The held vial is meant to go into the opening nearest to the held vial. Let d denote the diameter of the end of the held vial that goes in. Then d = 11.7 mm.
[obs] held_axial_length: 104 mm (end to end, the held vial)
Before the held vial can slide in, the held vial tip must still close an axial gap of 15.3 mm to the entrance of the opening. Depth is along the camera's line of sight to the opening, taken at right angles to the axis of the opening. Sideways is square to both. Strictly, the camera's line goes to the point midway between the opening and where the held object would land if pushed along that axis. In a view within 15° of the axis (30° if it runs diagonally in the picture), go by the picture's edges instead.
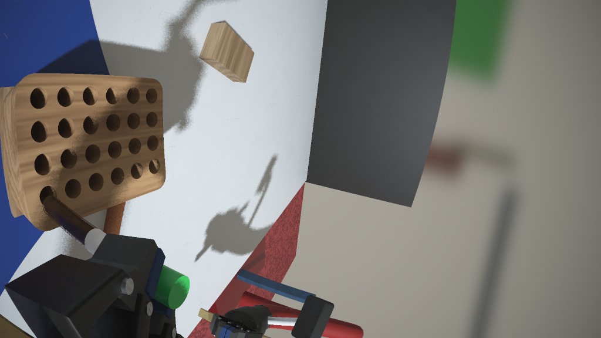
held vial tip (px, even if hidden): [50, 204]
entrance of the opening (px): [48, 196]
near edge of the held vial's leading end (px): [43, 200]
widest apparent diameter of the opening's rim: 21 px
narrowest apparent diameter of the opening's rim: 17 px
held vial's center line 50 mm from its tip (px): [92, 239]
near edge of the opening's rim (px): [40, 191]
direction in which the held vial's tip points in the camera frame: [-0.96, -0.24, 0.18]
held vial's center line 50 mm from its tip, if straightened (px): [82, 224]
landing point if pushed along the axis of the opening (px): [43, 200]
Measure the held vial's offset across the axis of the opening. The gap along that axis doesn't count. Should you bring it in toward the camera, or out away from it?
Out away from it
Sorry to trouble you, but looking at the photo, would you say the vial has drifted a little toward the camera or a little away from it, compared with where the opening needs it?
toward
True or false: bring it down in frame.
False
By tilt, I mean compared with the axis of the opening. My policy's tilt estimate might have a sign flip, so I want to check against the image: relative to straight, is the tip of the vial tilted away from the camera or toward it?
The tip is tilted toward the camera.
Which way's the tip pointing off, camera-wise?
Toward the camera.
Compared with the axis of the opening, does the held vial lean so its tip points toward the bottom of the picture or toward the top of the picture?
up
